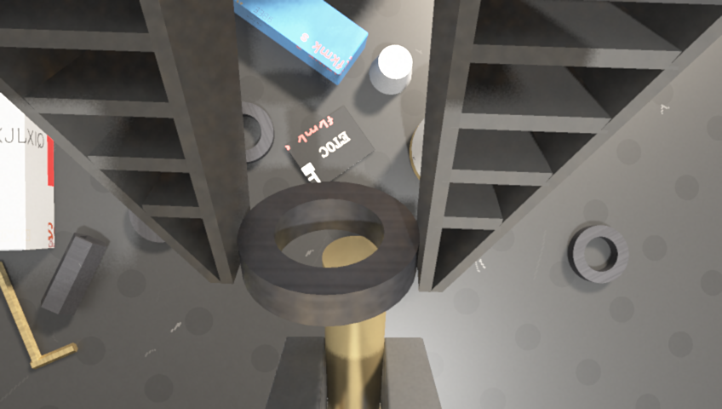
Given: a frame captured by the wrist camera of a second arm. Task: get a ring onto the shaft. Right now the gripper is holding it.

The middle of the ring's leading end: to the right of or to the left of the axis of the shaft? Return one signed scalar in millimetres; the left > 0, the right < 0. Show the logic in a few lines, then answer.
Leading end at (330, 261), shaft at (355, 256)
Gap along the axis ≈ 8.0 mm
Pushed straight on, it lands at (331, 299)
Its miss has a component of 24.9 px to the left
Scale that way ≈ 5.95 px/mm
Offset = 24.9 / 5.95 = 4.2 mm
Final answer: +4.2
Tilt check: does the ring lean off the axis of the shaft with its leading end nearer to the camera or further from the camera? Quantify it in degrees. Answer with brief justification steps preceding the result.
If it were straight, the ring would be seen about 49° from end-on
It's seen about 49° from end-on
Its rear end leans 49 - 49 = 0°
Final answer: 0°
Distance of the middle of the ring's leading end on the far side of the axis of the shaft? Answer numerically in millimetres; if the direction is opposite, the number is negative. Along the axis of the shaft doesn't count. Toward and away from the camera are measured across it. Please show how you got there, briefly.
Leading end at (330, 261), shaft at (355, 256)
Gap along the axis ≈ 8.0 mm
Pushed straight on, it lands at (331, 299)
Its miss has a component of 42.4 px nearer to the camera
Scale that way ≈ 4.1 px/mm
Offset = 42.4 / 4.1 = 10.3 mm
Final answer: -10.3
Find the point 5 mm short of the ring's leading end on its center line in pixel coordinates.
(329, 236)
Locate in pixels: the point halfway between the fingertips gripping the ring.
(329, 258)
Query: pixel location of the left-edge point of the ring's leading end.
(243, 262)
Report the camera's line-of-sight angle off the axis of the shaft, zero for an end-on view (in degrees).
49
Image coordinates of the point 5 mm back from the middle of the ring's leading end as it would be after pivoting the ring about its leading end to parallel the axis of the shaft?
(329, 236)
